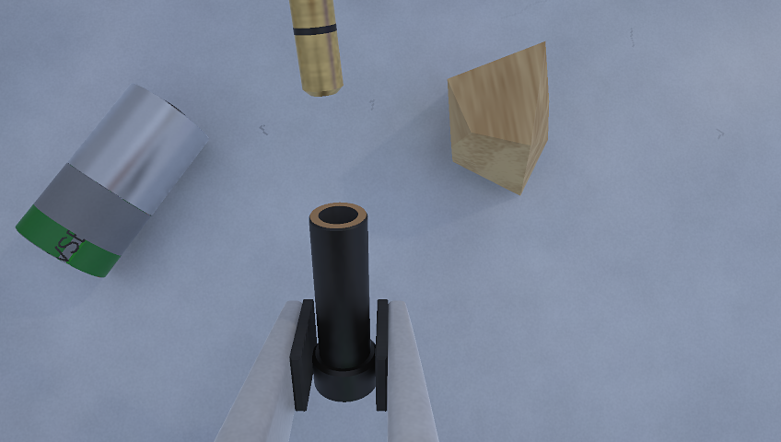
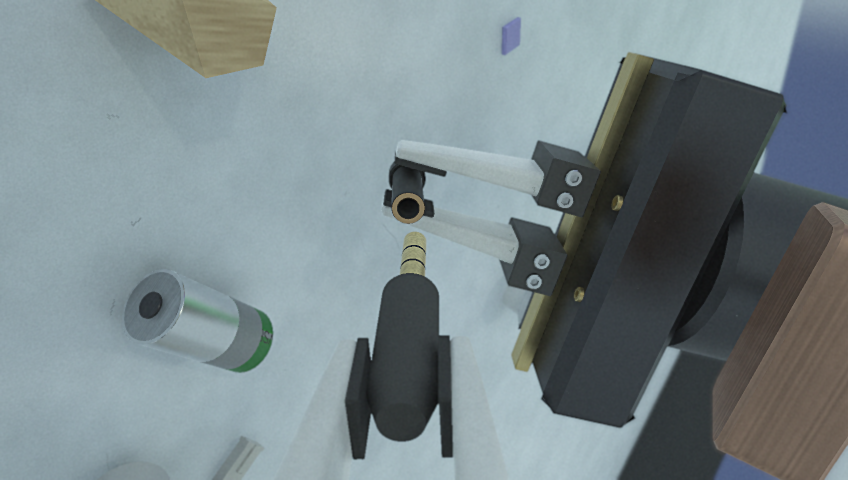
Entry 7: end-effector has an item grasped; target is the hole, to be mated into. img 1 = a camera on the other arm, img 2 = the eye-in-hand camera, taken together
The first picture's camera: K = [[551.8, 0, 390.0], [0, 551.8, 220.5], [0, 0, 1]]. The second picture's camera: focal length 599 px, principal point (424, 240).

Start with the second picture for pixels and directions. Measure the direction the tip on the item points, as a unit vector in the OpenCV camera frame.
[0.02, -0.44, 0.90]
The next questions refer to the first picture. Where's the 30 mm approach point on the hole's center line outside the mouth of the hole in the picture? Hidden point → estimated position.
(329, 38)
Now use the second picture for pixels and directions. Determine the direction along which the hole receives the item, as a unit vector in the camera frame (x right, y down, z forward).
[-0.04, -0.38, 0.93]
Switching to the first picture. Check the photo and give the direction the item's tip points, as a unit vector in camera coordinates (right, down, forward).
[0.08, 0.90, 0.43]
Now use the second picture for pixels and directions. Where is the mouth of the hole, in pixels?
(408, 208)
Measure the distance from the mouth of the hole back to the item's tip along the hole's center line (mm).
22.2
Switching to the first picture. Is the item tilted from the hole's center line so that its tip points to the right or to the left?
Right
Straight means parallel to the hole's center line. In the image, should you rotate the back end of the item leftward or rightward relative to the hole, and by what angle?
Rightward, 4.5°
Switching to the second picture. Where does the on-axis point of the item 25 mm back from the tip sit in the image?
(411, 287)
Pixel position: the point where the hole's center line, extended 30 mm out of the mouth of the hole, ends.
(409, 246)
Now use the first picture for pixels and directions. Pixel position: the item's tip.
(323, 93)
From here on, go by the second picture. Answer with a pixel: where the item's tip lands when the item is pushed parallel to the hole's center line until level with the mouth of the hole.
(413, 213)
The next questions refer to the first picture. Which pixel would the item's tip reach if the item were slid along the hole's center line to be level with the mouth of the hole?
(330, 220)
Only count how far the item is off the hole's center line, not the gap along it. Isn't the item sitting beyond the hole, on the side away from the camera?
No
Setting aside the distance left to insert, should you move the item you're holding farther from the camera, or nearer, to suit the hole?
Farther
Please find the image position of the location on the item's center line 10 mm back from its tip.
(314, 25)
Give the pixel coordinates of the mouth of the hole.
(338, 214)
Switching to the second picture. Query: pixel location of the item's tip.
(415, 240)
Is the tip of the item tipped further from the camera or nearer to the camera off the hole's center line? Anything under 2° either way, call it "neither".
Nearer
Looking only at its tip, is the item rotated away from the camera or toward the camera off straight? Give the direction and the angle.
Toward the camera, 3.9°
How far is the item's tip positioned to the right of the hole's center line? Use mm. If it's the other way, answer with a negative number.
+1.5
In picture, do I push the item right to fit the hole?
No
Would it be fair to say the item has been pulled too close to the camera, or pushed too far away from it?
pushed
